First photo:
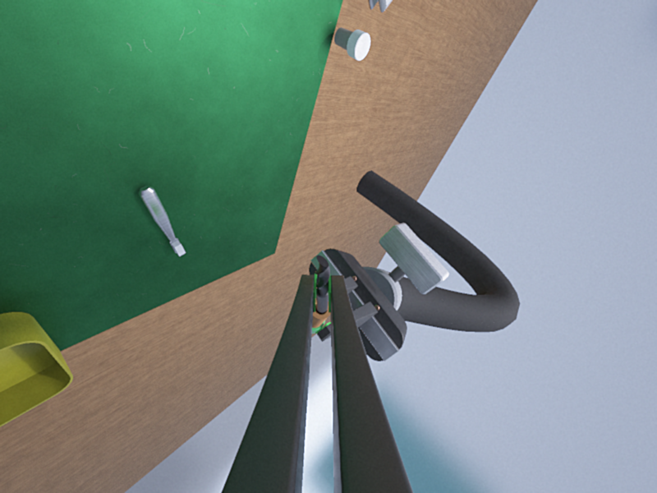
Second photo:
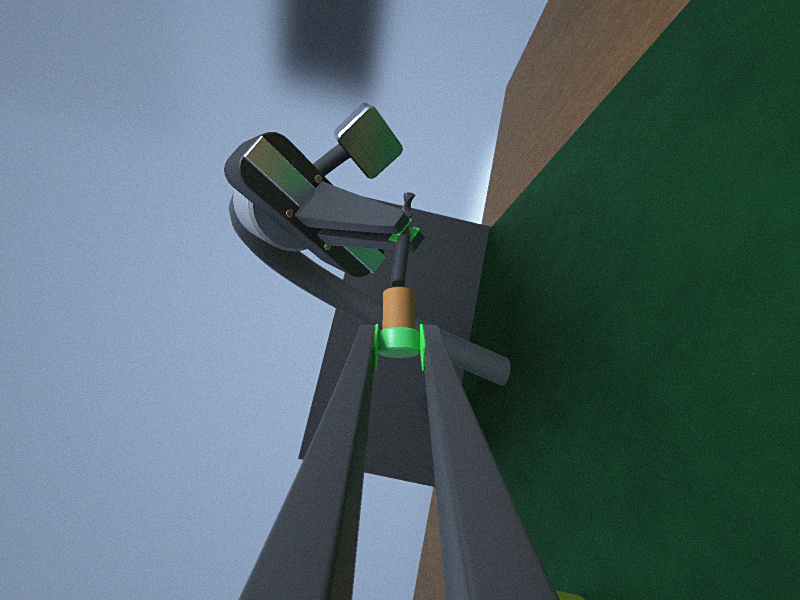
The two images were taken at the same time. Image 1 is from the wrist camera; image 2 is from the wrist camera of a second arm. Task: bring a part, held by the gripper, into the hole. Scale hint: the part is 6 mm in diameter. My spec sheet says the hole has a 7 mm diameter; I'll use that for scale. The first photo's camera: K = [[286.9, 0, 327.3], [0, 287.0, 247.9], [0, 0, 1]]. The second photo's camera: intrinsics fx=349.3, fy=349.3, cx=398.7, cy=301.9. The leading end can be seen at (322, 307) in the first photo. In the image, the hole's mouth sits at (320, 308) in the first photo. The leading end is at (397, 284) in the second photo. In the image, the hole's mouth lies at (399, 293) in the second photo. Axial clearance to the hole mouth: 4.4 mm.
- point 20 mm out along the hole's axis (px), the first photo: (332, 294)
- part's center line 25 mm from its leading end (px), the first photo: (322, 292)
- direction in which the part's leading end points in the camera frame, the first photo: [-0.02, 0.46, 0.89]
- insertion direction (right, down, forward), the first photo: [-0.30, 0.51, 0.80]
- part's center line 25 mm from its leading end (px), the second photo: (403, 241)
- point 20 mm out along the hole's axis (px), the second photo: (399, 248)
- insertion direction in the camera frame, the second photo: [0.00, 0.93, -0.36]
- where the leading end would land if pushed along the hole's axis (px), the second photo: (397, 294)
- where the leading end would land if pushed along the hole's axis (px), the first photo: (319, 310)
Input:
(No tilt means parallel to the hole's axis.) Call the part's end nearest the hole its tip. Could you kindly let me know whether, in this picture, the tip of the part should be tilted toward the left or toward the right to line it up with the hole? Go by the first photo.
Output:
The tip should be tilted toward the left.
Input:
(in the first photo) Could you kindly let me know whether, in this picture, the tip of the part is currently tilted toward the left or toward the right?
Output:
The tip is tilted toward the right.
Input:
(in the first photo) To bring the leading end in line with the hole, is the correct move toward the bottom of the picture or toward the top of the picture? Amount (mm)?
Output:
1.2 mm up
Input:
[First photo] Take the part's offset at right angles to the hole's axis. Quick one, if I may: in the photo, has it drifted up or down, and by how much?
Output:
Down, 1.2 mm
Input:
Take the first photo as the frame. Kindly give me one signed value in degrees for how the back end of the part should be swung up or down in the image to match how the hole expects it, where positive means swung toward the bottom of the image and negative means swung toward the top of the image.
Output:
-6°
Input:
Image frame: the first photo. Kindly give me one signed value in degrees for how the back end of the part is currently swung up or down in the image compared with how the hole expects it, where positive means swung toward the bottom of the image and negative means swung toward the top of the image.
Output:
+6°
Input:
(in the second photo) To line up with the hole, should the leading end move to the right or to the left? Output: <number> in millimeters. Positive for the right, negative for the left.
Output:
0.6
